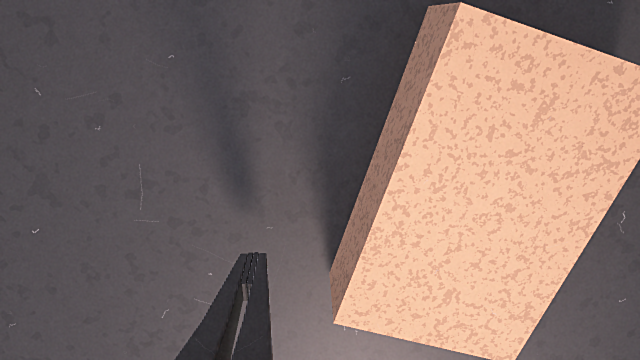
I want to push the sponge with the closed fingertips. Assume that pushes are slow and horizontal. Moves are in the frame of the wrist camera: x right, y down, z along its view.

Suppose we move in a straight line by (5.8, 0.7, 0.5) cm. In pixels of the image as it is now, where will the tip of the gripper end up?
(403, 276)

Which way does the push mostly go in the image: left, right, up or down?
right

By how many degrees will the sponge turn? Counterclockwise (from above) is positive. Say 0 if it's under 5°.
22
